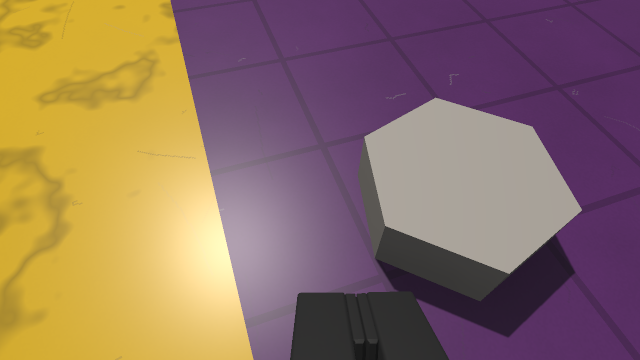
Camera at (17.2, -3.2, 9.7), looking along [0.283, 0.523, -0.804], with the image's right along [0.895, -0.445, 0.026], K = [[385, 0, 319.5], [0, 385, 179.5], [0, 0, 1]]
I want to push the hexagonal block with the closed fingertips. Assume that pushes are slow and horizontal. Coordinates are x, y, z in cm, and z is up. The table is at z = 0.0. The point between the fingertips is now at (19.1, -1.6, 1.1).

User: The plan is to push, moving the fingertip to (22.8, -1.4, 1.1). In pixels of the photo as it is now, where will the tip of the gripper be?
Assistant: (481, 257)

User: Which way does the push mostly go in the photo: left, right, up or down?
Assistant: right

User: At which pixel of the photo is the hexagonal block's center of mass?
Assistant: (455, 190)

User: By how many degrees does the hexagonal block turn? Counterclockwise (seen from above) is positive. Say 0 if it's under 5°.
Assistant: 26

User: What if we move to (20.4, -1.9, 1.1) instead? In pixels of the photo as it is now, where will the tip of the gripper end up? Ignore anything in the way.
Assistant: (413, 320)
